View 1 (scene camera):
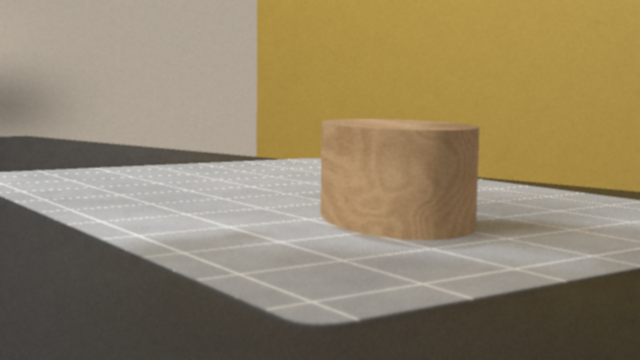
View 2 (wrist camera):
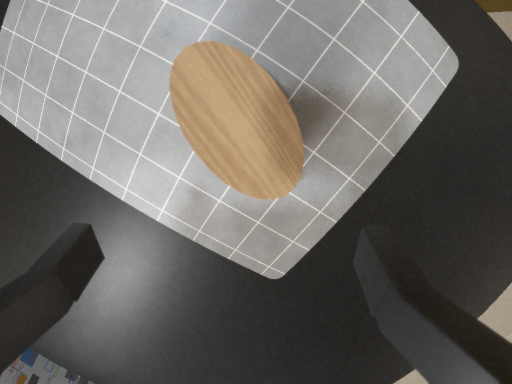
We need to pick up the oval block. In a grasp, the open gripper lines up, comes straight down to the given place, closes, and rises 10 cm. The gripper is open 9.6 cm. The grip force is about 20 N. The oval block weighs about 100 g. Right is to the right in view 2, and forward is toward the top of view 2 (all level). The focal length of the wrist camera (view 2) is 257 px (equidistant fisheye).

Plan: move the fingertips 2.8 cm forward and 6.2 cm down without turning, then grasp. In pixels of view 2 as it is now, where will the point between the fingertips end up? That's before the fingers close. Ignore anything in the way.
(232, 122)

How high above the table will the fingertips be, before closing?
4.5 cm

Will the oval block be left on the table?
Yes
